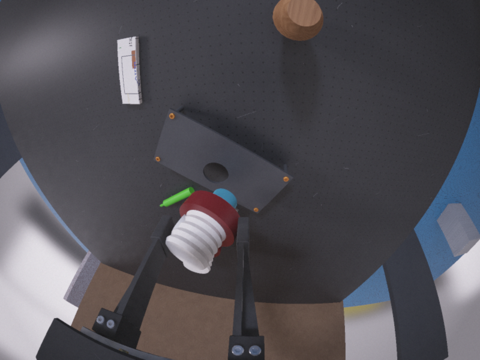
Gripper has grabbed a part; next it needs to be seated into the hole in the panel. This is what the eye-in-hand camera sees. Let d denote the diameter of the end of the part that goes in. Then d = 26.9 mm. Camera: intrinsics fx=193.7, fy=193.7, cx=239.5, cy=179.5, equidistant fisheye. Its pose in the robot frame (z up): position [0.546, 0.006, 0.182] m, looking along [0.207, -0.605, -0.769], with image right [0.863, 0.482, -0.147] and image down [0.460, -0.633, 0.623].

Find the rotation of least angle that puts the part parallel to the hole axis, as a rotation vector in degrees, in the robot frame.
[-10, 13, 0]
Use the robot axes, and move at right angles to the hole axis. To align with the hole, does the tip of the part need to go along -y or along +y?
+y
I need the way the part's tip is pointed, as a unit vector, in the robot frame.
[0.23, 0.17, -0.96]
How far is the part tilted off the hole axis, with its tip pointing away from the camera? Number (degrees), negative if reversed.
-7
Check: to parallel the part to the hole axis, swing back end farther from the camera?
No
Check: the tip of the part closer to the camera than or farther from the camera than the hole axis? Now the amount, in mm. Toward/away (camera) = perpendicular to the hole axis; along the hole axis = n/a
Farther, 8 mm
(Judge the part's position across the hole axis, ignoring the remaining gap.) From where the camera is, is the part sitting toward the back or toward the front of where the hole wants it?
back
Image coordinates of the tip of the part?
(225, 198)
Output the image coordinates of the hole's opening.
(215, 173)
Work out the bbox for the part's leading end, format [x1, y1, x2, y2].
[215, 188, 237, 207]
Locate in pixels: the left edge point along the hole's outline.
(203, 169)
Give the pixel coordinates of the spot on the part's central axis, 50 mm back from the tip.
(199, 235)
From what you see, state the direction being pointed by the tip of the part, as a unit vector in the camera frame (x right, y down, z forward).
[0.42, -0.60, 0.68]
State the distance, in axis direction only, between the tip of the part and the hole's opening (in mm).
22 mm
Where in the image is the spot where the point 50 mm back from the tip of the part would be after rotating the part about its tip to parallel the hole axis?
(214, 238)
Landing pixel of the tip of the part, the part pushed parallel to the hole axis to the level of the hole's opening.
(229, 184)
